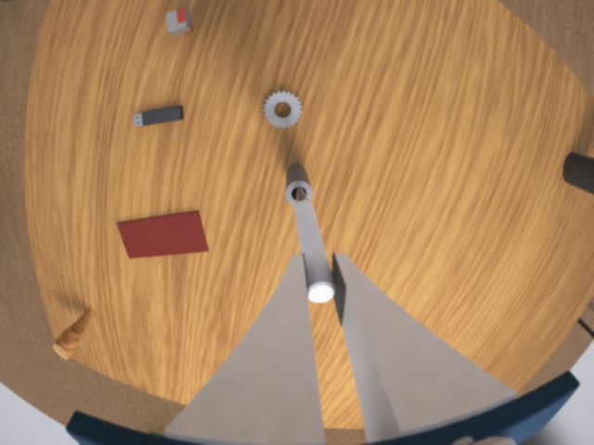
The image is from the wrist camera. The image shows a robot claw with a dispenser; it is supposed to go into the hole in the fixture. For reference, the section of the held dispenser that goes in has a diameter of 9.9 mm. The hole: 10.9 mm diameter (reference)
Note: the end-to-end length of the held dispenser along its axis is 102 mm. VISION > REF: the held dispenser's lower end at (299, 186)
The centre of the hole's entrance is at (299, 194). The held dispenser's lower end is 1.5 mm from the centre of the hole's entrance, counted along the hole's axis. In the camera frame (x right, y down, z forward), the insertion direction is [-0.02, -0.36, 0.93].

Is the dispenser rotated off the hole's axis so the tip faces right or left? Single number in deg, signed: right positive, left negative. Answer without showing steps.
-1

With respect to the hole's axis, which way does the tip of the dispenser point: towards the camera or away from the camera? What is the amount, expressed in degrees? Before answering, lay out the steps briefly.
If it were straight, the dispenser would be seen about 15° from end-on
It's seen about 24° from end-on
Its tail end leans 24 - 15 = 9° away from the camera, so its tip points towards the camera
Answer: towards, 9 deg

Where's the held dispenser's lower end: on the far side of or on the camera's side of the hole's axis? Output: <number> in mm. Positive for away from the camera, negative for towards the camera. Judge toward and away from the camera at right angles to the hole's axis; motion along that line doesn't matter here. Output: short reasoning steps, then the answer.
Tip at (299, 186), hole at (299, 194)
Gap along the axis ≈ 1.5 mm
Pushed straight in, it lands at (298, 185)
Its miss has a component of 8.5 px towards the camera
Scale that way ≈ 1.38 px/mm
Offset = 8.5 / 1.38 = 6.2 mm
Answer: -6.2

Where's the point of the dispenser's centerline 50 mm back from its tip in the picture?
(307, 223)

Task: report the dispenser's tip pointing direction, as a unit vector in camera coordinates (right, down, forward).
[-0.07, -0.50, 0.86]

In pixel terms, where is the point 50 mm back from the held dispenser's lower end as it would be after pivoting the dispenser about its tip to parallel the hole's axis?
(302, 210)
